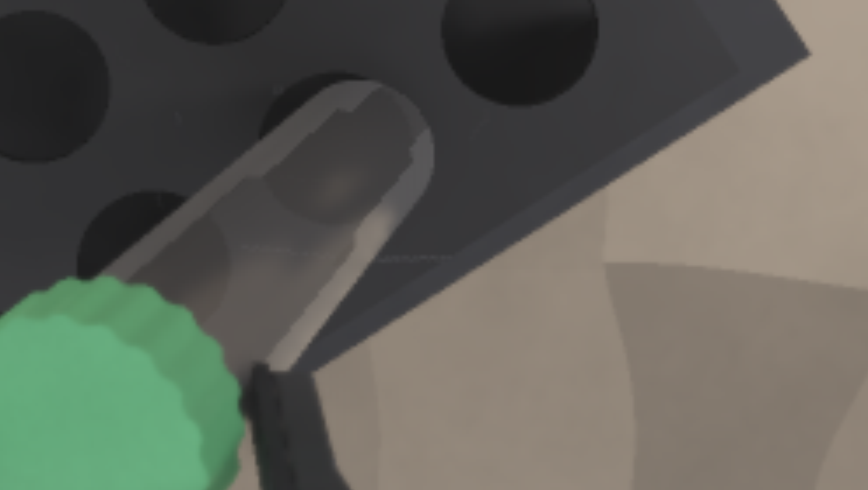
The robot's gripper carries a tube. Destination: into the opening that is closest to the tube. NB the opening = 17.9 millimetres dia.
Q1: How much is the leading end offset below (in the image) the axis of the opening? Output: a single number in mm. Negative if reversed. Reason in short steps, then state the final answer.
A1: Leading end at [364, 148], opening at [335, 148]
Gap along the axis ≈ 2.6 mm
Pushed straight in, it lands at [362, 144]
Its miss has a component of 4.4 px up in the image
Scale that way ≈ 8.59 px/mm
Offset = 4.4 / 8.59 = 0.5 mm
Answer: -0.5
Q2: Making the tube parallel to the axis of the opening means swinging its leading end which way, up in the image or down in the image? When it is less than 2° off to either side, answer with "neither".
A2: down
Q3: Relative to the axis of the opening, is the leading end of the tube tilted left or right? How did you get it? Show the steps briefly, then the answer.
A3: Leading end at [364, 148]
50 mm back along its center line: [244, 273]
If it were straight, that would be at [417, 258]
The difference has a component of 171.1 px left
At about 11.3 px/mm, that's 171.1 / 11.3 = 15.1 mm
Its back end leans asin(15.1 / 50) = 18° that way, so its leading end points right
Answer: right
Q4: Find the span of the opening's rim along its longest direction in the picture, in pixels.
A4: 155 px
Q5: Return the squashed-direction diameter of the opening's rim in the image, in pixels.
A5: 152 px
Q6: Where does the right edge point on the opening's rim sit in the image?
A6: [413, 149]
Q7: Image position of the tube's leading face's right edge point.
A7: [428, 154]
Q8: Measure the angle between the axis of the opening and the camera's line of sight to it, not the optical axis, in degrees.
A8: 12°
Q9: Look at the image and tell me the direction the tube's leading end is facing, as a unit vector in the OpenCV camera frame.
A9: [0.34, -0.11, 0.94]
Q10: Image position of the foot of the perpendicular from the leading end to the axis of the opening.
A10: [337, 153]
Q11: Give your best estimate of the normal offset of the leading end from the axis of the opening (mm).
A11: 3.1 mm
